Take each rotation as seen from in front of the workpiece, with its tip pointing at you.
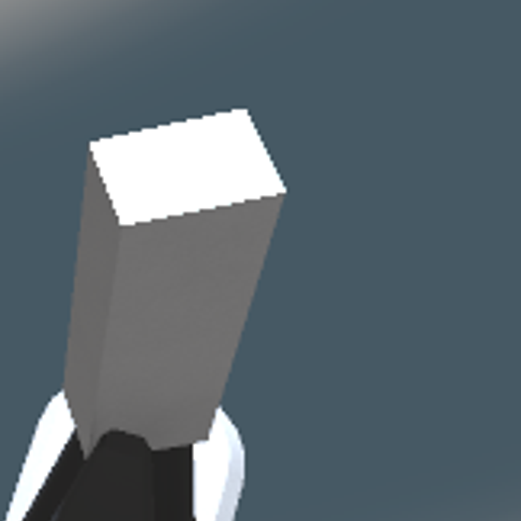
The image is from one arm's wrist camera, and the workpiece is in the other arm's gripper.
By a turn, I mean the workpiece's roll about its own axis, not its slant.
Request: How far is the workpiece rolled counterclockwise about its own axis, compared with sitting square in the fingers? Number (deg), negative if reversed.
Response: 31.1
